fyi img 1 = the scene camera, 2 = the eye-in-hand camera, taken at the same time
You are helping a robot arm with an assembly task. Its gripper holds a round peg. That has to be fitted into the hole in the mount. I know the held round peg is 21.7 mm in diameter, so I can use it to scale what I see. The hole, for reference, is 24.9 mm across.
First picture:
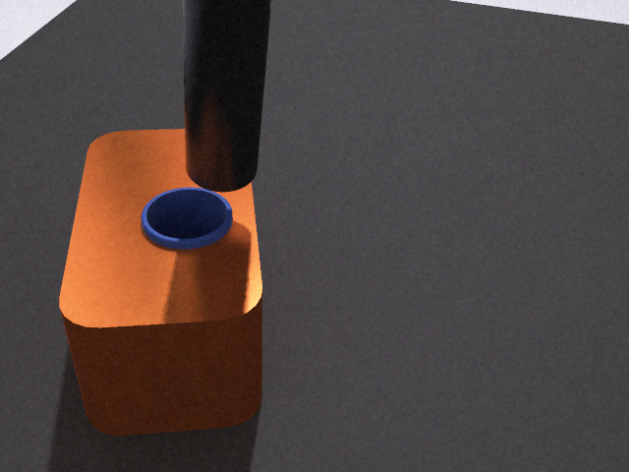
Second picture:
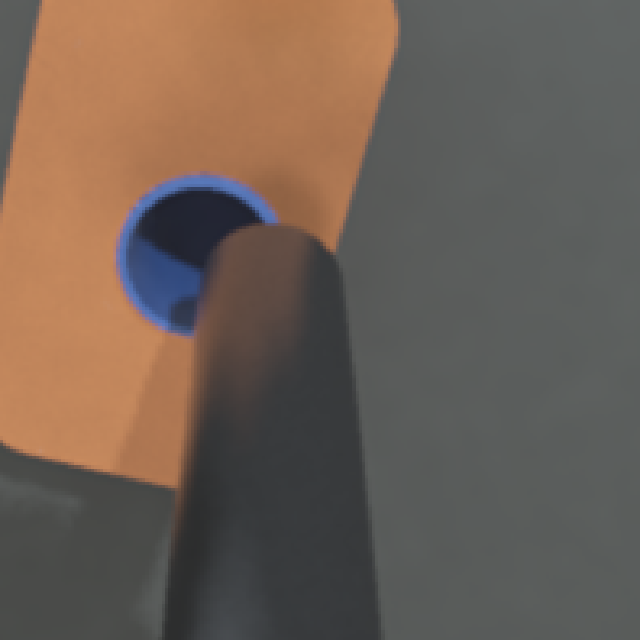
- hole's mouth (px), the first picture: (187, 213)
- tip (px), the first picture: (221, 166)
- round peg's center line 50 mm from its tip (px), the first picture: (226, 25)
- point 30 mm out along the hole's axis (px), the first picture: (180, 130)
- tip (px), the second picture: (271, 288)
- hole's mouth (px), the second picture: (200, 260)
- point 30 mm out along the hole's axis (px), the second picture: (186, 320)
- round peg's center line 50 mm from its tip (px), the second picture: (271, 502)
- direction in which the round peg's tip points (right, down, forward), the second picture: [0.01, -0.65, 0.76]
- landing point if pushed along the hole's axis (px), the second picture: (272, 260)
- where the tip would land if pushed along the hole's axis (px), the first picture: (223, 205)
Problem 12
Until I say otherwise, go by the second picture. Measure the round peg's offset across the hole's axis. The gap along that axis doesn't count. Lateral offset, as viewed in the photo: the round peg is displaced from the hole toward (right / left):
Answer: Right
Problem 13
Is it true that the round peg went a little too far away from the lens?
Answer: No
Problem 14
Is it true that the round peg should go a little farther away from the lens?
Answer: Yes
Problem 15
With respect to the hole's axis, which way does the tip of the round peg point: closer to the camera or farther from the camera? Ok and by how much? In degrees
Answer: closer, 11°
